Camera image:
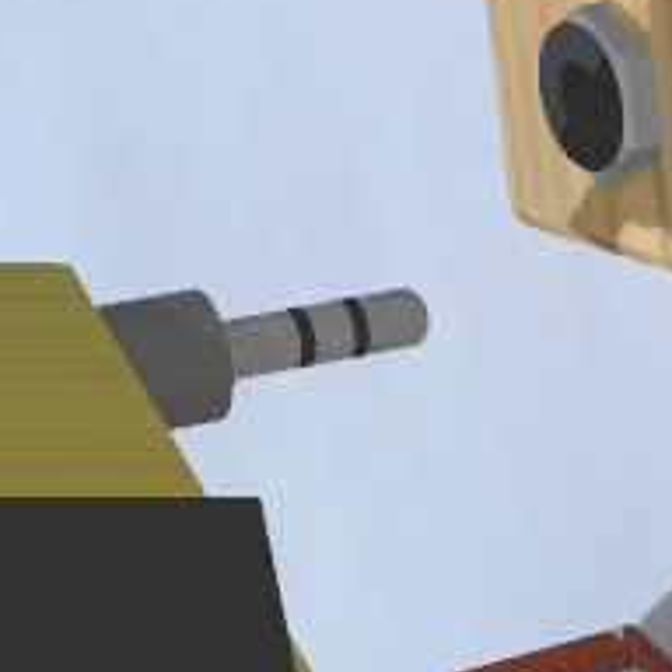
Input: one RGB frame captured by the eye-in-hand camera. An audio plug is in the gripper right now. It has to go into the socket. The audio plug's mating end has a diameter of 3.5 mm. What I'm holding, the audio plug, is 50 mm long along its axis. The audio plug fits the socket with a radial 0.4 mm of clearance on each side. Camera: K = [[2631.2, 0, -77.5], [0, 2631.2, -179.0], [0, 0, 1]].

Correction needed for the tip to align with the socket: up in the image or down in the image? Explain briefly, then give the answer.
Tip at (419, 315), socket at (580, 96)
Gap along the axis ≈ 7.1 mm
Pushed straight in, it lands at (521, 291)
Its miss has a component of 177.6 px down in the image
Scale that way ≈ 17.22 px/mm
Offset = 177.6 / 17.22 = 10.3 mm
Answer: Up

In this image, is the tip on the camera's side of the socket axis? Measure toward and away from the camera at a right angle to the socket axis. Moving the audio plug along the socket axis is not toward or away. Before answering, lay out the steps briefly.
Tip at (419, 315), socket at (580, 96)
Gap along the axis ≈ 7.1 mm
Pushed straight in, it lands at (521, 291)
Its miss has a component of 105.6 px away from the camera
Scale that way ≈ 8.4 px/mm
Offset = 105.6 / 8.4 = 12.6 mm
Answer: No
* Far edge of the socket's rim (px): (562, 101)
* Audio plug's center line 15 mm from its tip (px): (190, 357)
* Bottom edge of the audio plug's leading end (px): (423, 335)
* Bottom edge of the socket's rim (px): (589, 132)
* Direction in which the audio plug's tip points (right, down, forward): [0.95, -0.11, 0.30]
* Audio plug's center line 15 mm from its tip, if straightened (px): (192, 367)
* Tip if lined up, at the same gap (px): (471, 119)
